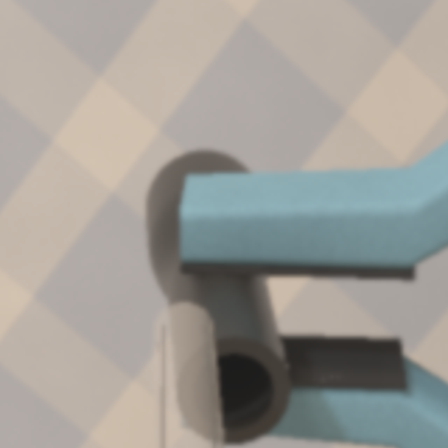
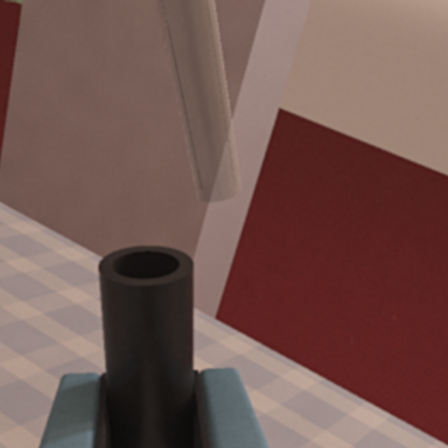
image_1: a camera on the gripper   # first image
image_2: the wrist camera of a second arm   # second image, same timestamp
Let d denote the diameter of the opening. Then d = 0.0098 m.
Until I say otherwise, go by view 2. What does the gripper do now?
Tilt the held funnel's rear end 11° right, pivoting on its tip. Move the held funnel 10.8 mm left and 6.9 mm towards the camera. Then slide it straight in.
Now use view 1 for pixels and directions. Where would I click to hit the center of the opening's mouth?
(233, 392)
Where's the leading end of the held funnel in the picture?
(183, 328)
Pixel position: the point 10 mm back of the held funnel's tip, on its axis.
(185, 378)
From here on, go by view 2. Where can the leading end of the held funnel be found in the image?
(219, 193)
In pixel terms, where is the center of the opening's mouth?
(146, 264)
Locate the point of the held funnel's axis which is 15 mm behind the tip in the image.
(200, 87)
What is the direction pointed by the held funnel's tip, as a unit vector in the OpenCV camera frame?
[0.20, 0.81, 0.55]
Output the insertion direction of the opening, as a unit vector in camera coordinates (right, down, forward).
[0.01, 0.82, 0.57]
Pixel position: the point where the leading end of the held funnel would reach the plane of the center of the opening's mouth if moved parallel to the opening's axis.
(218, 244)
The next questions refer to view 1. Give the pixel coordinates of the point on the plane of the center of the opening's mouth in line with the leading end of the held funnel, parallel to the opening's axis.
(180, 302)
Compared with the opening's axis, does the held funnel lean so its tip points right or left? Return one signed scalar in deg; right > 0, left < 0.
3
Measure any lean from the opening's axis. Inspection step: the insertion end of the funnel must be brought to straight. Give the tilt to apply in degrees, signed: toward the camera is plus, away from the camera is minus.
-11°
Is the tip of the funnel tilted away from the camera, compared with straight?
No
